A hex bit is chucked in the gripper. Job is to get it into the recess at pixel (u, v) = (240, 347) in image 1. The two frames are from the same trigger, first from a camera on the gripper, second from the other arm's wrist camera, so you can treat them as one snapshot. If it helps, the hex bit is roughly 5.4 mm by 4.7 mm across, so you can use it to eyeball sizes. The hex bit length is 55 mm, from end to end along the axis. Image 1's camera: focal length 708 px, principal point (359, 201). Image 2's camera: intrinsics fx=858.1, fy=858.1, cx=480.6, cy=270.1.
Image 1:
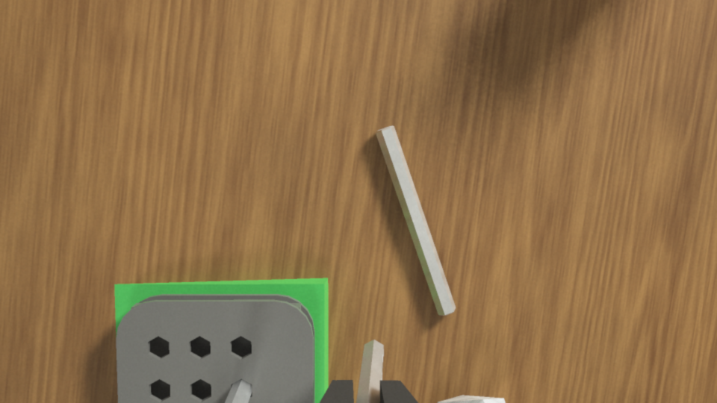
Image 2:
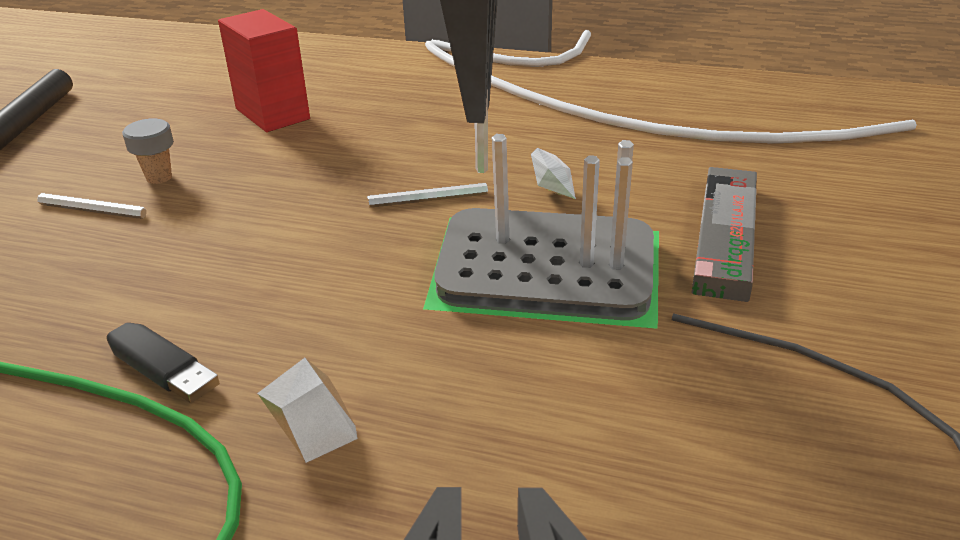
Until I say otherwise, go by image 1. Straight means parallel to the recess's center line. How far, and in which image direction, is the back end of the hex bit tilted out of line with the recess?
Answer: 4° to the left

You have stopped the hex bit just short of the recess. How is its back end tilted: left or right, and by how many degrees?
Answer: Left, 4°

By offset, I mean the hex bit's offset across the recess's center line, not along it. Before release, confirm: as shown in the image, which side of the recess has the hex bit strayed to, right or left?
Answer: Right

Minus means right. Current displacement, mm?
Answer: -32.7 mm

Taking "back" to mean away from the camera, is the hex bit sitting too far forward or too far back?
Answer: too far forward

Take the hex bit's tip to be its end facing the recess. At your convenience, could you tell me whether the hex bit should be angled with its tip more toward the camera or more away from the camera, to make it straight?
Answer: Away

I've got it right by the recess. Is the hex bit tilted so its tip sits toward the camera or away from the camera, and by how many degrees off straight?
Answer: Tip toward the camera, 3°

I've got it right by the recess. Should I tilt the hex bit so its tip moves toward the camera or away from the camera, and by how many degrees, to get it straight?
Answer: Tip away from the camera, 3°
